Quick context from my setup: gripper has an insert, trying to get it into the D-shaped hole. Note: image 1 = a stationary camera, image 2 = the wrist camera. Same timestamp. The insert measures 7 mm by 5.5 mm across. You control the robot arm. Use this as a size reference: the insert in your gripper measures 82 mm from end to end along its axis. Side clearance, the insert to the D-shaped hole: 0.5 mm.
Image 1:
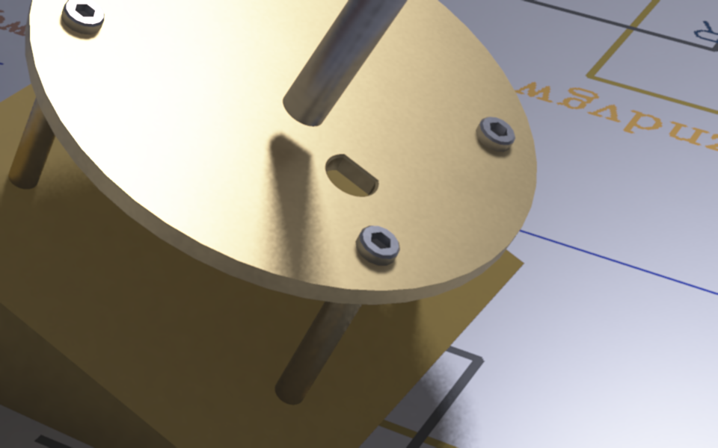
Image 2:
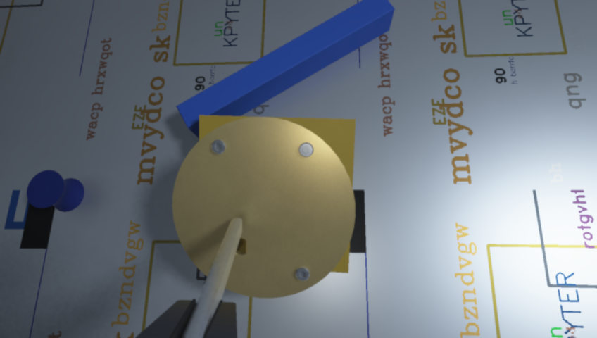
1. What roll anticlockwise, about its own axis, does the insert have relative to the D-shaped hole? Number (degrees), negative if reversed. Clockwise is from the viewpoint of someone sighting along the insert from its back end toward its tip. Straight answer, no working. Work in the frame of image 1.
0

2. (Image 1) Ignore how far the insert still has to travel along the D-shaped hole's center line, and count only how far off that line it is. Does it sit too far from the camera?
Yes.

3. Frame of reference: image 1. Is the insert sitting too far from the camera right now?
Yes

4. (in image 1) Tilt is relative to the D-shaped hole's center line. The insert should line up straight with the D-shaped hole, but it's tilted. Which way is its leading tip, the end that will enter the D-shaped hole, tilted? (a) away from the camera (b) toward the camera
b

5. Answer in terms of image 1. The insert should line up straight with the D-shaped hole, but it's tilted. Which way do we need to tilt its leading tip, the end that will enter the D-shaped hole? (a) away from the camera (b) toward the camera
a

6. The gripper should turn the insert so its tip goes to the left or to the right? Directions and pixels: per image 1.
So the tip goes to the right.

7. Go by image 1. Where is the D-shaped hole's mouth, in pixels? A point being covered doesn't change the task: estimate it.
(352, 175)

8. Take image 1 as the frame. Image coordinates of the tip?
(302, 110)

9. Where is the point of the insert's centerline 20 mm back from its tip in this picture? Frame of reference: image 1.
(369, 12)

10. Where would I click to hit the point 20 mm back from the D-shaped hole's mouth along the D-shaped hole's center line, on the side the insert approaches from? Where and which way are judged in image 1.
(405, 81)

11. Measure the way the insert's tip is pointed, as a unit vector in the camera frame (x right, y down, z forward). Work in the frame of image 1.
[-0.50, 0.67, 0.55]

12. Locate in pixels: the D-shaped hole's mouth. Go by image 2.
(240, 246)

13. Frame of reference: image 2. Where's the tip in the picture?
(237, 225)

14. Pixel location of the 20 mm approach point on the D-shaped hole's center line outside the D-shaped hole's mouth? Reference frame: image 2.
(227, 263)

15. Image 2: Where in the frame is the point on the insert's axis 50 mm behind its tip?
(217, 282)

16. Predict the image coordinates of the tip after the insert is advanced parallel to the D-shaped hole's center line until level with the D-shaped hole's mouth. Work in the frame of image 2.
(240, 222)

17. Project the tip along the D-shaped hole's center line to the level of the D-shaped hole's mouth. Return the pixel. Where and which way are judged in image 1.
(292, 130)
